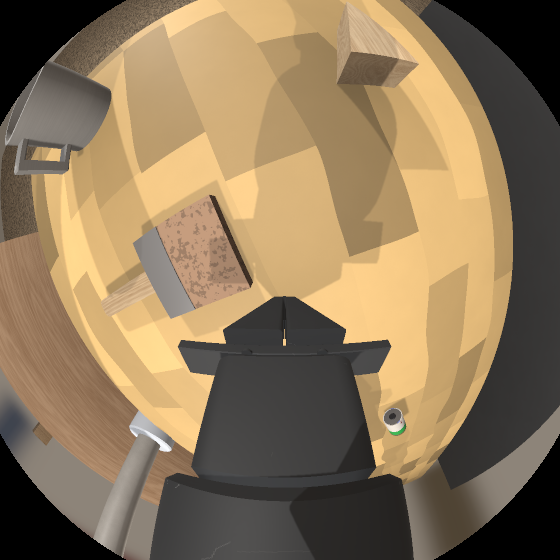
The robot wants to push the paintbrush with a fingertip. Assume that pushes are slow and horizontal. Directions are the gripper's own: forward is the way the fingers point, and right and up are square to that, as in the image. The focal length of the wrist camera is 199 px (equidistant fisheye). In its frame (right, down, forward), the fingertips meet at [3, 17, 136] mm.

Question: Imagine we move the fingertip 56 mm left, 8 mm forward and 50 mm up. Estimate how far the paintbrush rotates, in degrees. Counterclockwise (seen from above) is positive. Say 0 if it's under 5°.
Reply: 25

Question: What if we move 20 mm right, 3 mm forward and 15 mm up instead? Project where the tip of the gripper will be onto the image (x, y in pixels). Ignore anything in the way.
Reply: [314, 284]

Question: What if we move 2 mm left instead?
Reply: [282, 305]

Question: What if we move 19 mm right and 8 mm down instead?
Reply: [310, 314]

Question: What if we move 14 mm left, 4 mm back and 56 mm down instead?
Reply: [268, 360]
